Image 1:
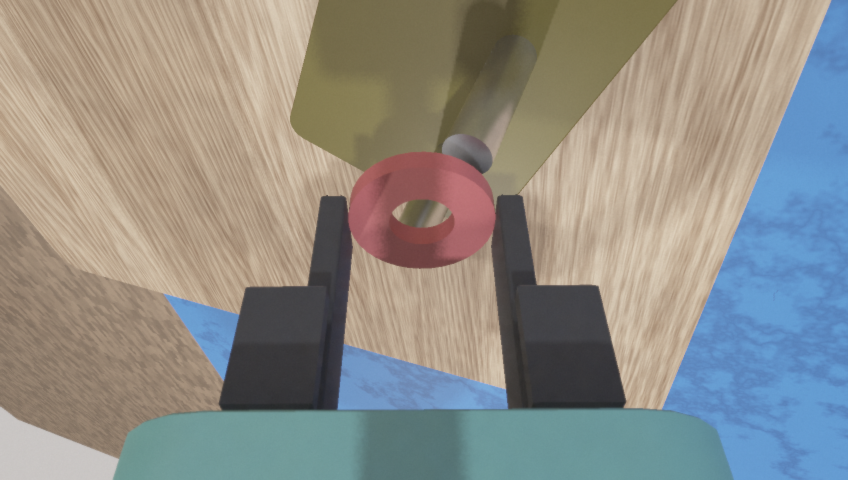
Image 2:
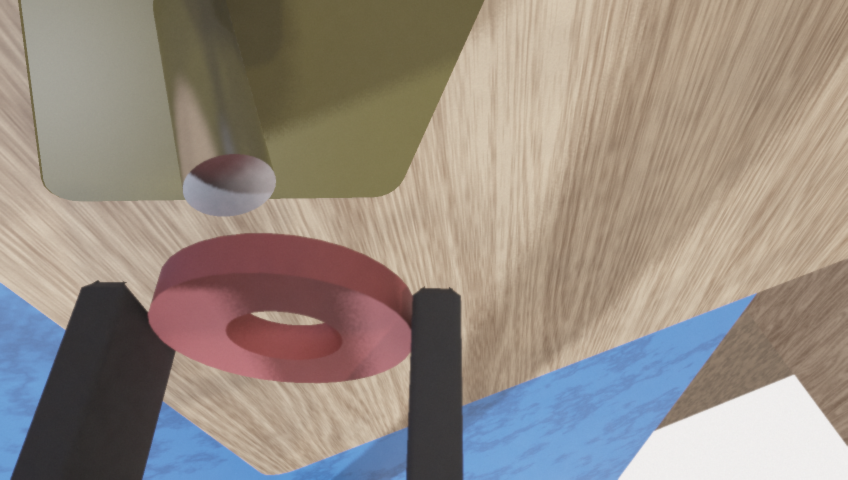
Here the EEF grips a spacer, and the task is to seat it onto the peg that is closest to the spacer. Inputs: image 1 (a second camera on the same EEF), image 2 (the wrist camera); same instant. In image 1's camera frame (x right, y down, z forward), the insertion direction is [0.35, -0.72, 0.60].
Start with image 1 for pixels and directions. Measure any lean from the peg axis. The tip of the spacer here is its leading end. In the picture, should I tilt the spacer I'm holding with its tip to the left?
No
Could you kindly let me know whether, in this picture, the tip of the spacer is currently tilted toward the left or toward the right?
The tip is tilted toward the left.
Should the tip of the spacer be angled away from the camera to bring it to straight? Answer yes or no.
no
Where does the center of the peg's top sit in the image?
[467, 155]
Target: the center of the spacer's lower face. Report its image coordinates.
[421, 206]
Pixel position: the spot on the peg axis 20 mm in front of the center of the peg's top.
[443, 205]
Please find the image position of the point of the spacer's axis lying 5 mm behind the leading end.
[421, 220]
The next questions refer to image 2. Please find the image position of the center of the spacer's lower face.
[290, 301]
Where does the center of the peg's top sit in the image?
[230, 186]
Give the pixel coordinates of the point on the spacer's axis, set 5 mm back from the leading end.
[285, 332]
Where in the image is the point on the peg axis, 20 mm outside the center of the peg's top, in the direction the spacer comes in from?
[252, 286]
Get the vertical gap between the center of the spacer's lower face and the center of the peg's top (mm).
23 mm
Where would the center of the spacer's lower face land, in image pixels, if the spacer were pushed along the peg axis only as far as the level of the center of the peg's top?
[260, 185]
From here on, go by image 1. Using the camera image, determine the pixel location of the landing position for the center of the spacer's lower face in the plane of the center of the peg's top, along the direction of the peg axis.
[451, 147]
